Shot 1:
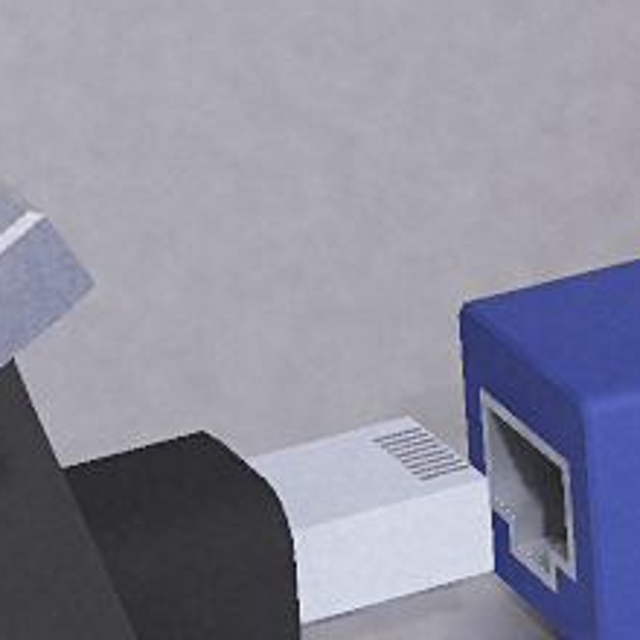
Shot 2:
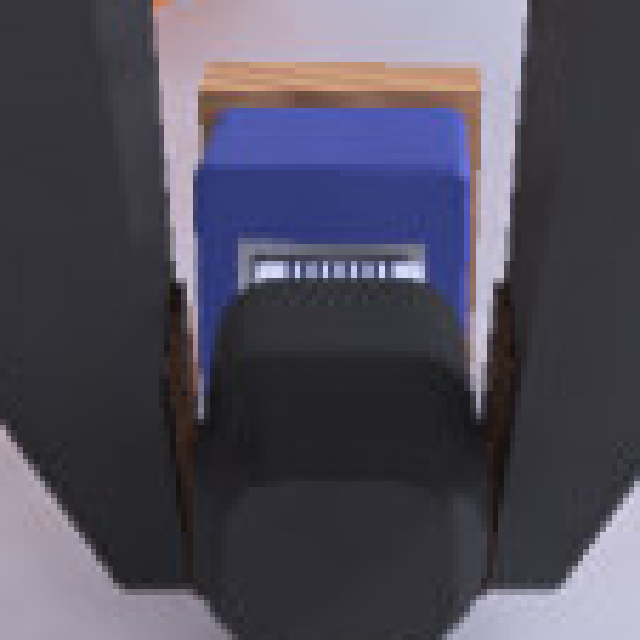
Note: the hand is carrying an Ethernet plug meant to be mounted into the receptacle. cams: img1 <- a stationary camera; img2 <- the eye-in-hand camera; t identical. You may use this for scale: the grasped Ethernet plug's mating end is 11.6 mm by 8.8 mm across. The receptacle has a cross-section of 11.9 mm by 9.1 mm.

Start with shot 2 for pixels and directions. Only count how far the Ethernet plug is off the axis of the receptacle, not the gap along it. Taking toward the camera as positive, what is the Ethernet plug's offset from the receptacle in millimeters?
1.4 mm

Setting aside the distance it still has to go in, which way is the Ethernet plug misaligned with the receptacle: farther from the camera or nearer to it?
Nearer

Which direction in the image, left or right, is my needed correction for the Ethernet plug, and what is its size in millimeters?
Left, 0.7 mm

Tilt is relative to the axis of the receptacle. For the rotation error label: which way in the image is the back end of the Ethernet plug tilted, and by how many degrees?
Right, 2°

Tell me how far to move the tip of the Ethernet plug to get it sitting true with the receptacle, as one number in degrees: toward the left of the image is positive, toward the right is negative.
-2°

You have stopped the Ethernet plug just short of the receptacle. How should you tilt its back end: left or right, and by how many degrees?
Left, 2°
